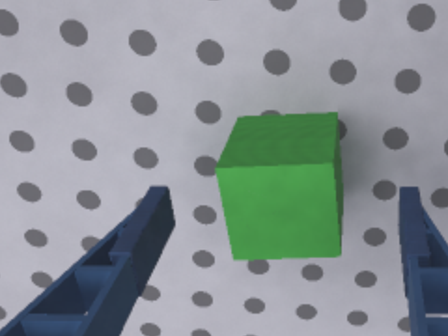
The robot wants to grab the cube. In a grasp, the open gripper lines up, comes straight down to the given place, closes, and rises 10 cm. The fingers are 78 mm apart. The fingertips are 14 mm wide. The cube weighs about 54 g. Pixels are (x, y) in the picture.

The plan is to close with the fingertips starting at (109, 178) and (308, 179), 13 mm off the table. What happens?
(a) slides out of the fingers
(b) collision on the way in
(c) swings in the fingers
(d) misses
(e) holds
b
